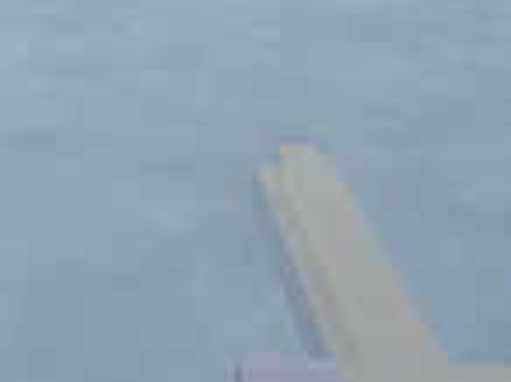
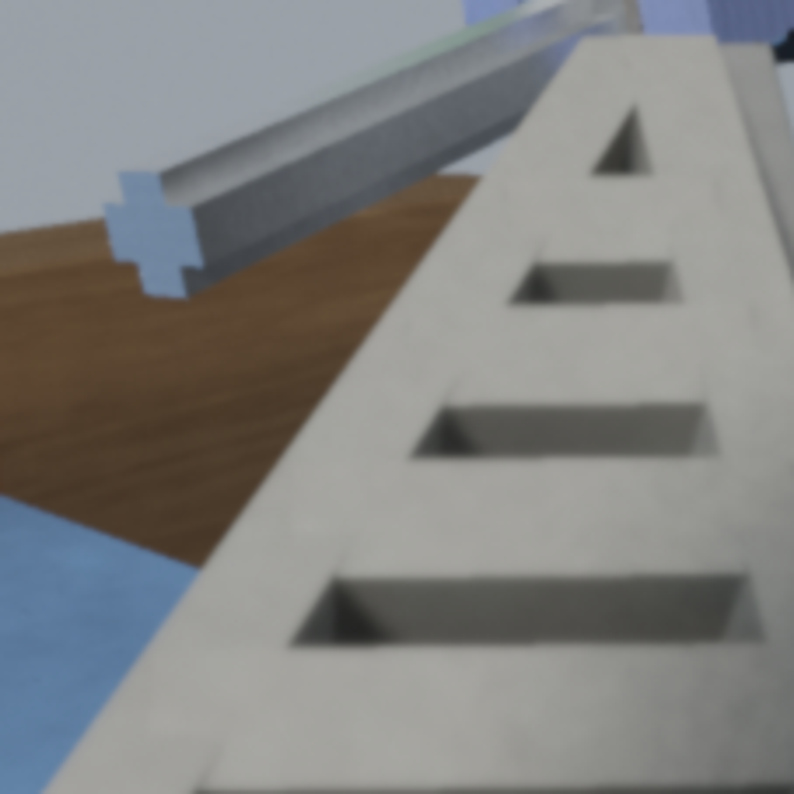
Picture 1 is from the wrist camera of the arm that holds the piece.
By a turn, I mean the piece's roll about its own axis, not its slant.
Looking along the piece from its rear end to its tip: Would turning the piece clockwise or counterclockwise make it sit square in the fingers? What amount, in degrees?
1.0 degrees clockwise
